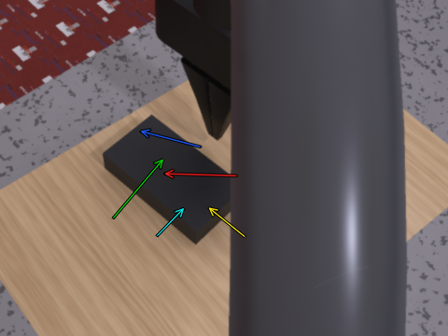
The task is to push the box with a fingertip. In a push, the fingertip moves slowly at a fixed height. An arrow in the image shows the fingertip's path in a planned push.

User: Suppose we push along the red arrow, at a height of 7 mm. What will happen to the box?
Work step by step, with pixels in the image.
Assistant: The push goes from [236, 175] to [165, 173].
In the image, it goes mostly left.
The center of mass is at [172, 176].
The push's line passes through the center of mass.
Pushing left, through the center of mass, slides it with almost no turn.
Answer: It slides along with almost no turn.
